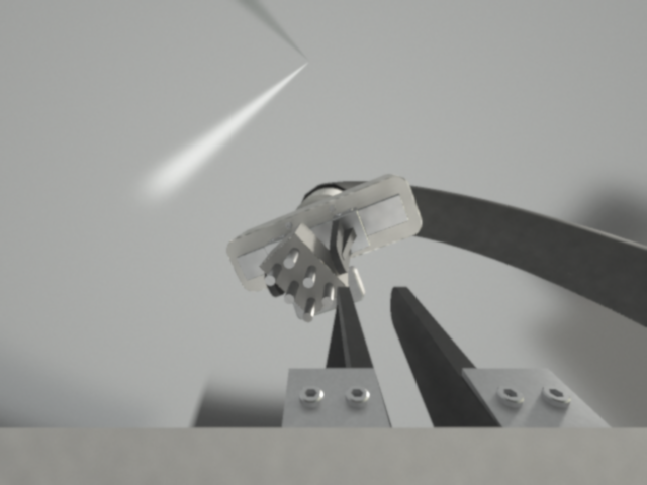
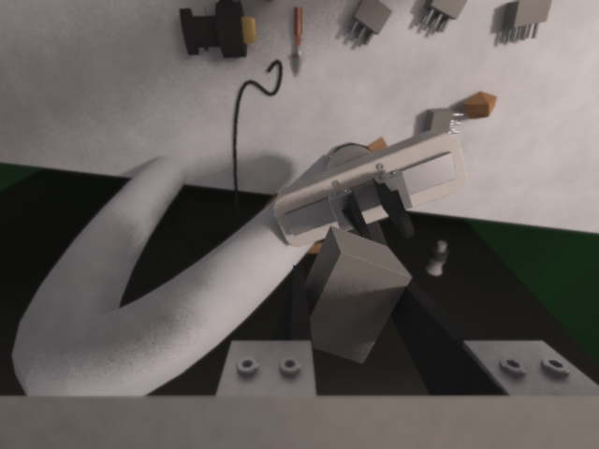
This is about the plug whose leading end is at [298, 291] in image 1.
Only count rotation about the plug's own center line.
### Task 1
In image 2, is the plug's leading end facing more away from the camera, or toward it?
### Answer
away
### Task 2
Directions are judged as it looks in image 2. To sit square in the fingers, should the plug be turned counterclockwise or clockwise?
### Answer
counterclockwise
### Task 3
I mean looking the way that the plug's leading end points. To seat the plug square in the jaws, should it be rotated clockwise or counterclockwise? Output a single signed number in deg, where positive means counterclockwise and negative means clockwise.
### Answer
21
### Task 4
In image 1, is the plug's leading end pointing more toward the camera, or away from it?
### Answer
toward
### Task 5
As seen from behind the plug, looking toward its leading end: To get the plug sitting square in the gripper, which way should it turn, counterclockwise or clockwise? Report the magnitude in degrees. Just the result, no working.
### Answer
counterclockwise, 21 degrees
